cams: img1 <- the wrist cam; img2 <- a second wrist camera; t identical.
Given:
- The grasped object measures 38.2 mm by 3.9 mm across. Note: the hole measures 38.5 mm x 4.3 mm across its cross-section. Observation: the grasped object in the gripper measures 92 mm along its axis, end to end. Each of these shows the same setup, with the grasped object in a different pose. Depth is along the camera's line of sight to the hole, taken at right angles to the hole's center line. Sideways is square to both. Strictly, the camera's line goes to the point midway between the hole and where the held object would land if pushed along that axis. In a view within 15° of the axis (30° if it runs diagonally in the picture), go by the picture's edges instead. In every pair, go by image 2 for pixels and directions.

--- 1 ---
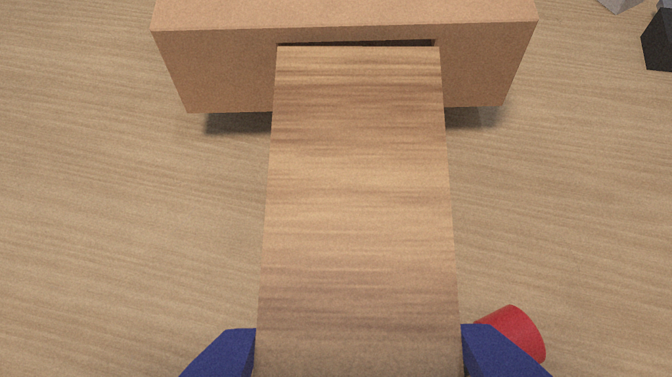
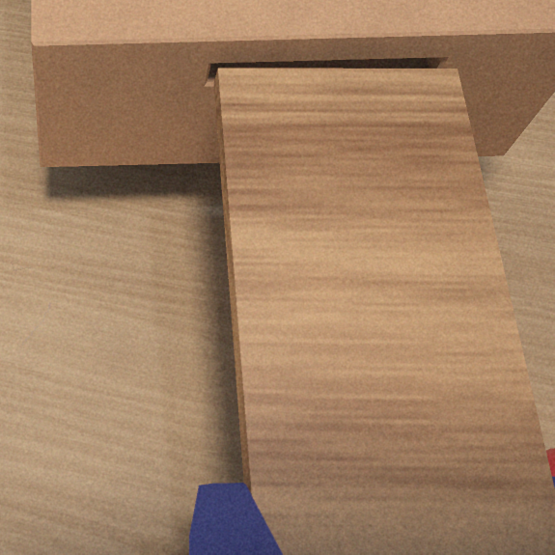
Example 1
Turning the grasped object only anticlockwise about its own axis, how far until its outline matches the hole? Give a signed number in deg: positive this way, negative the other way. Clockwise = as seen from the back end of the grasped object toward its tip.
0

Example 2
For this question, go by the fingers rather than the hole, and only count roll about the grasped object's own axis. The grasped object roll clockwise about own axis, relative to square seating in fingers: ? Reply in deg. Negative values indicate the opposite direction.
0

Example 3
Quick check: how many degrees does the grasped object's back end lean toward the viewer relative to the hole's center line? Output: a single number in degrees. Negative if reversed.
-6
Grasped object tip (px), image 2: (333, 75)

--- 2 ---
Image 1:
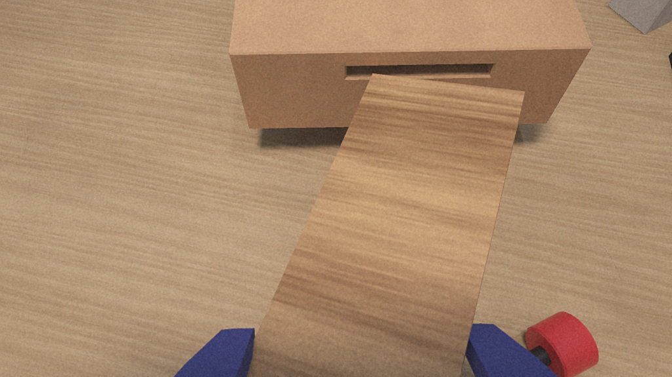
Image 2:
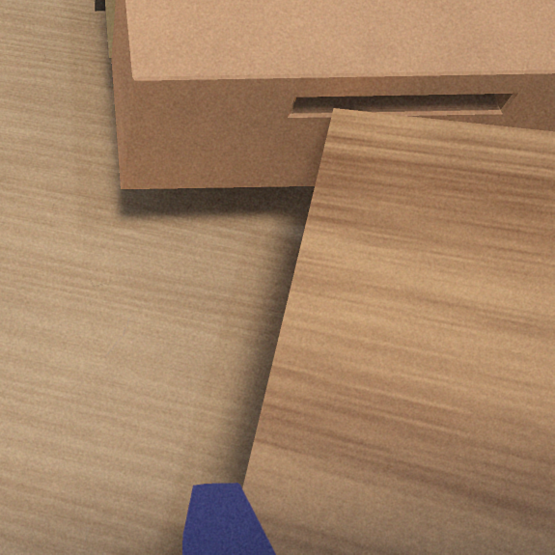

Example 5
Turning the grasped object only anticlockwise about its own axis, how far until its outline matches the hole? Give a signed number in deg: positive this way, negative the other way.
-11

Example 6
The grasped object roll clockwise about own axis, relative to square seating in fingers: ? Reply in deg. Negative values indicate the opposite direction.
-10

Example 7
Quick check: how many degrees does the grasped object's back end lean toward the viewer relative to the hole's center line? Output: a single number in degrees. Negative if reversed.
12
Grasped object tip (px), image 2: (448, 128)

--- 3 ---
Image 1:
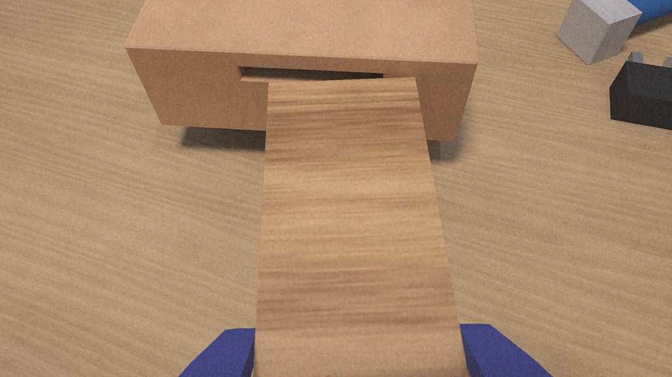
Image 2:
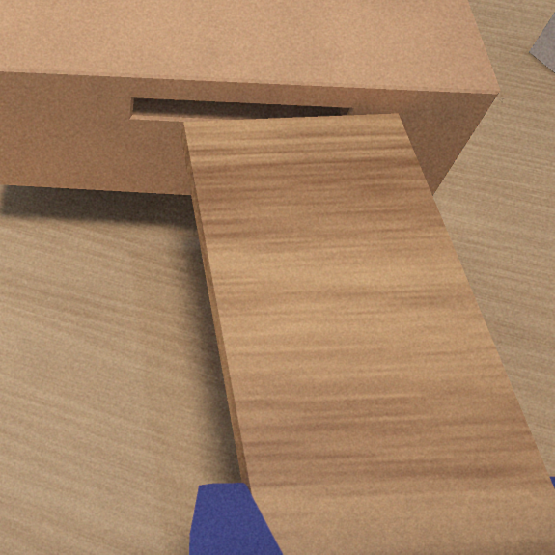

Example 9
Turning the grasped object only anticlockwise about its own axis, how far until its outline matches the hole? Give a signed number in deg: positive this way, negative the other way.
0

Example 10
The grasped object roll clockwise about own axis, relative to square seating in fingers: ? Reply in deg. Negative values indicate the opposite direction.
0

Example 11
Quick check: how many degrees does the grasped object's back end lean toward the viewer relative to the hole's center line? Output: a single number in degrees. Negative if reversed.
-2
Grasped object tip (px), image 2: (288, 124)

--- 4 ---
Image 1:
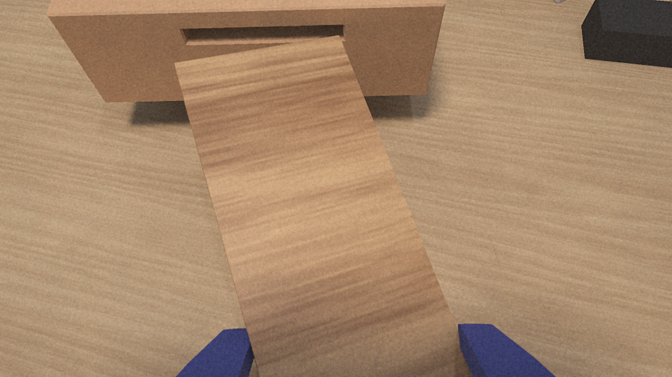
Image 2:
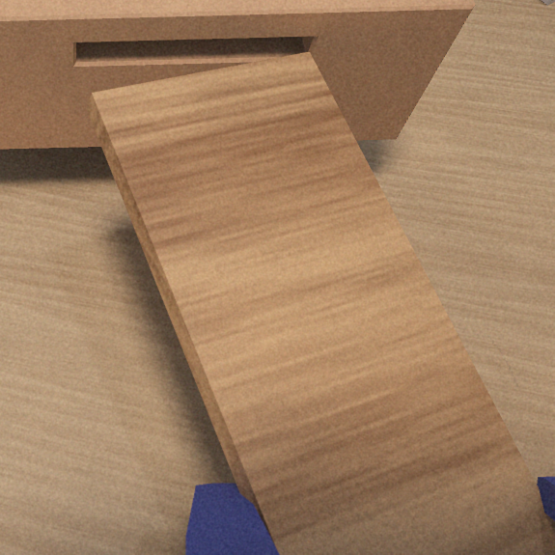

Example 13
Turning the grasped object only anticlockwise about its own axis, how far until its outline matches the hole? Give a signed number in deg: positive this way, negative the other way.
10

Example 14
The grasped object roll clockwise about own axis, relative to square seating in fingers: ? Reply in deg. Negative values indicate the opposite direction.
12

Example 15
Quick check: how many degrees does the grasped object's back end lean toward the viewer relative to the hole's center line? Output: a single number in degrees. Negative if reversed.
-16
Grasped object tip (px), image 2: (200, 78)

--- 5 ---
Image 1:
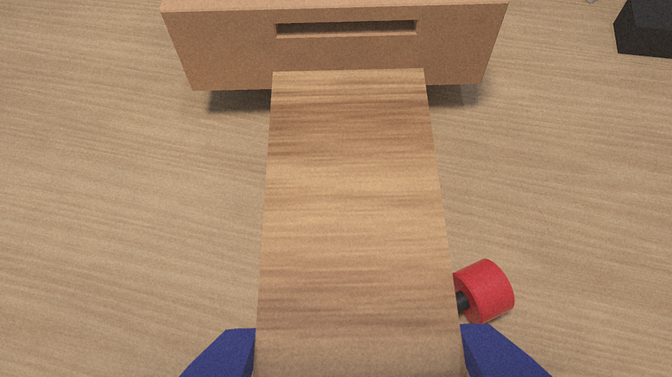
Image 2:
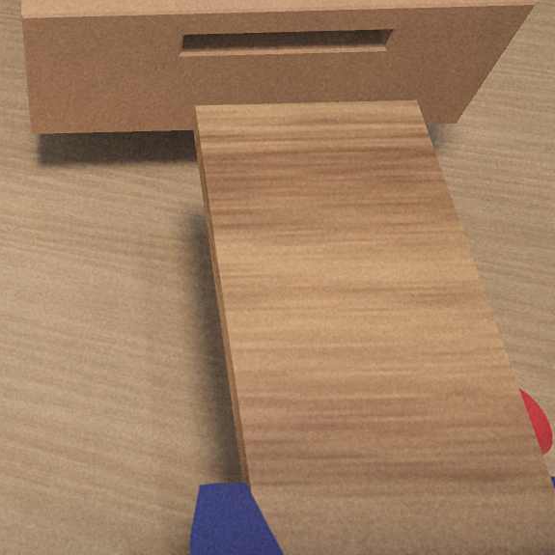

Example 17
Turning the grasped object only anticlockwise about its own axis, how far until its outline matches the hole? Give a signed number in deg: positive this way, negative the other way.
0

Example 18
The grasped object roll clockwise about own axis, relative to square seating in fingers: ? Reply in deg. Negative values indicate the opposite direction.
0

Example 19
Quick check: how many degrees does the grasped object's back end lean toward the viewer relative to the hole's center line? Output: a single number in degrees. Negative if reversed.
0
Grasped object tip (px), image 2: (302, 109)
